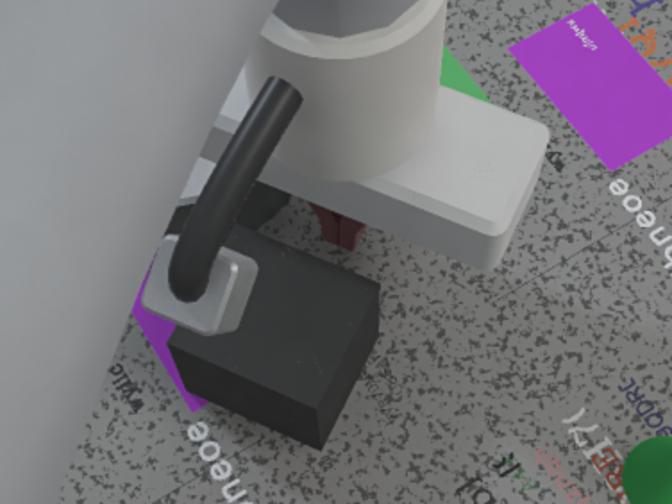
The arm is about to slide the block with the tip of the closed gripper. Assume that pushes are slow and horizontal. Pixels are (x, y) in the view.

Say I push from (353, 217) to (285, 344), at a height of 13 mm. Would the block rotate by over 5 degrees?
No.
